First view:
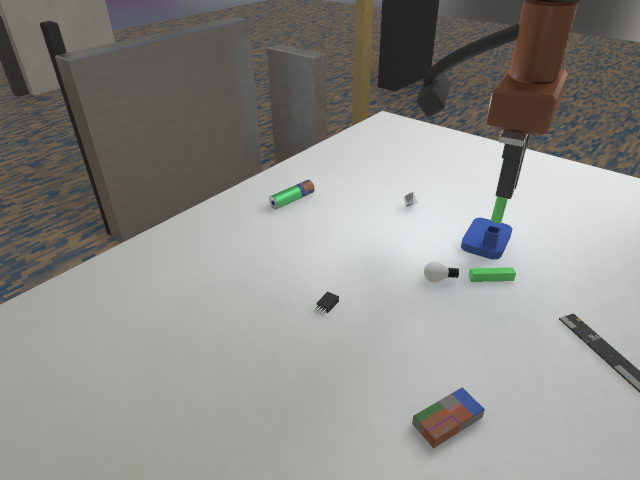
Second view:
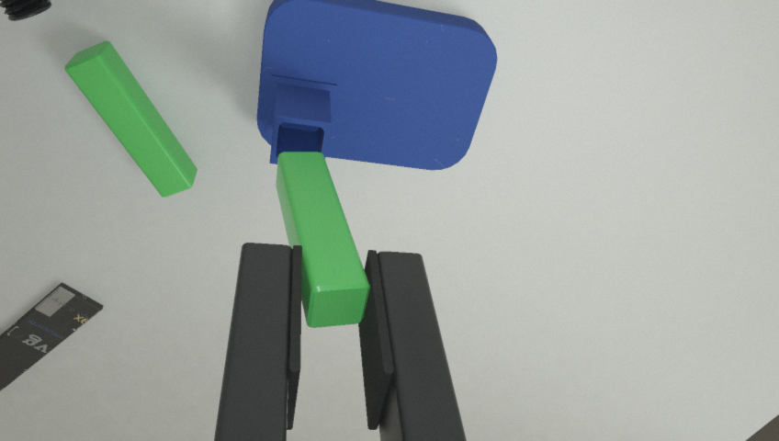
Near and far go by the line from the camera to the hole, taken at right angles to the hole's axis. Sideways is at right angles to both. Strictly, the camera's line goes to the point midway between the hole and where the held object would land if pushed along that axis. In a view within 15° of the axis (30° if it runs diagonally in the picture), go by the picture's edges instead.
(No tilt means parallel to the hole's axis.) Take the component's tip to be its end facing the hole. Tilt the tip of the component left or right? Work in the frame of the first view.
Right

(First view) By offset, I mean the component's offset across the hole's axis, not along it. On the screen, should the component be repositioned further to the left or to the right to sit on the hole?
It should be repositioned further to the left.

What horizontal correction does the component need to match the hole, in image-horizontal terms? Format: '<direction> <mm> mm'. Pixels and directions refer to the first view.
left 1 mm

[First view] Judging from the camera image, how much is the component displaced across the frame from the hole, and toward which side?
1 mm toward the right

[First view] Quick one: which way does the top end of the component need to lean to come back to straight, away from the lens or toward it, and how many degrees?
Toward the lens, 10°
